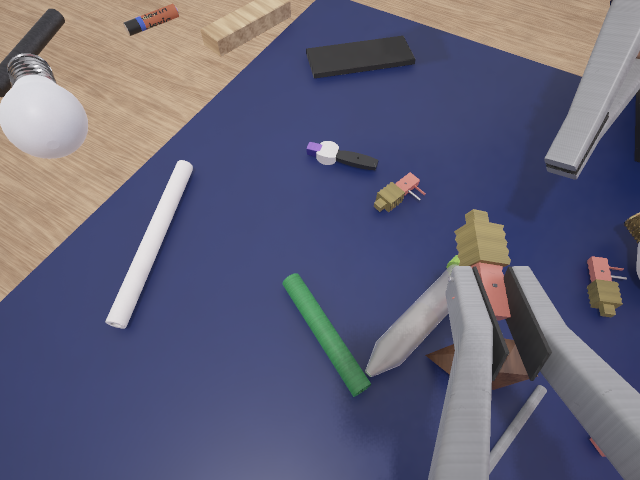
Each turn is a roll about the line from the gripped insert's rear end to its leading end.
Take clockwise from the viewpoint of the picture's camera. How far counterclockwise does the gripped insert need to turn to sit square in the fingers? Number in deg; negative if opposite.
20.9
